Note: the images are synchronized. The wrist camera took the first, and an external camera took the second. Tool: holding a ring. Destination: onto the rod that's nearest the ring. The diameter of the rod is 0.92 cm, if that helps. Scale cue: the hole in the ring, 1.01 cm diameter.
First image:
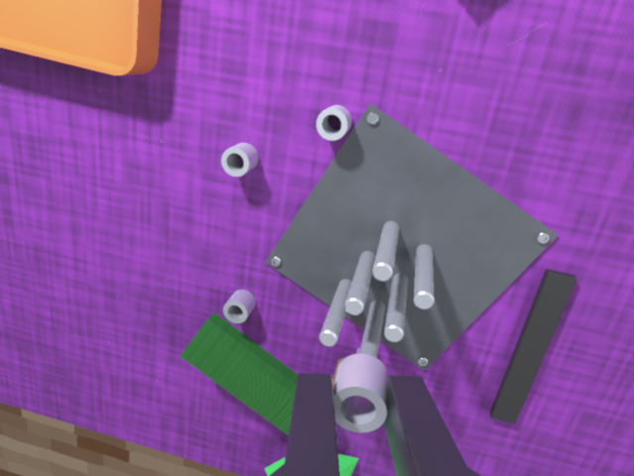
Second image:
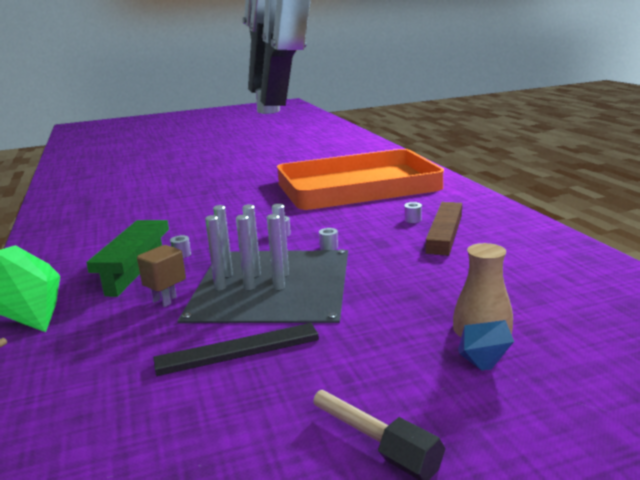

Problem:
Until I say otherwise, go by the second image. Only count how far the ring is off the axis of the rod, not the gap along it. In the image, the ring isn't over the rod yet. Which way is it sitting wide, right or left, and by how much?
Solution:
Left, 1 mm
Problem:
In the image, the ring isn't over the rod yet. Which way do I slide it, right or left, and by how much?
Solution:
Right, 1 mm
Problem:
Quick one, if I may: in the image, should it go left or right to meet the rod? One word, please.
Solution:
right
